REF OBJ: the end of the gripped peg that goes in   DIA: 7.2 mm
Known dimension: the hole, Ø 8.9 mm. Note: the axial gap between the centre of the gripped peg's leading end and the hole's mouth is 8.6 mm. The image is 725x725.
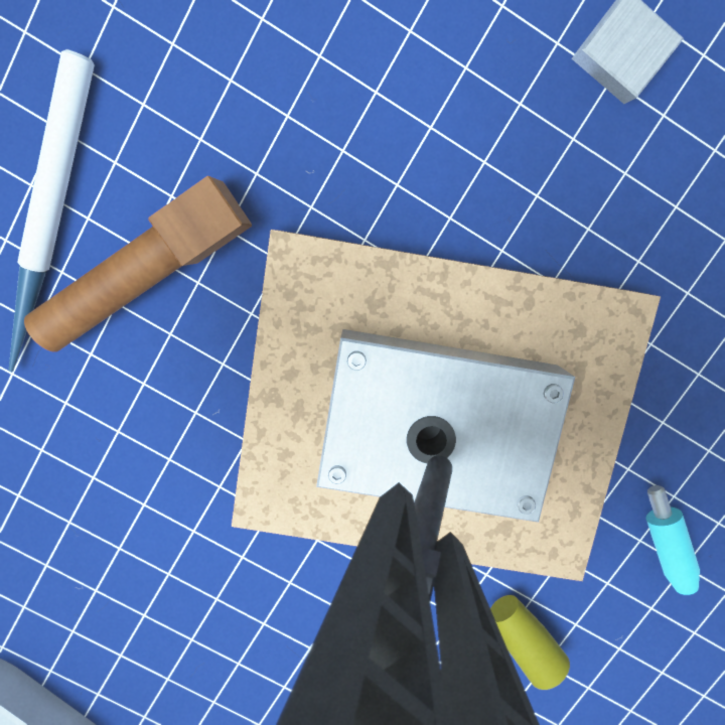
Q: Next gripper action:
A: Swing the gripped peg's tail end 12 deg to the right and 5 deg away from the viewer, pivoting on its tip. Move the gripped peg 5.0 mm toward the viewer. Then push it straight in.
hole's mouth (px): [431, 440]
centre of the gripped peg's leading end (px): [439, 468]
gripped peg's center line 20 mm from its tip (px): [431, 497]
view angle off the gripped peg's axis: 22 deg
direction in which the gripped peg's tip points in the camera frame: [0.23, -0.19, 0.96]
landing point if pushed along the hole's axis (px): [435, 456]
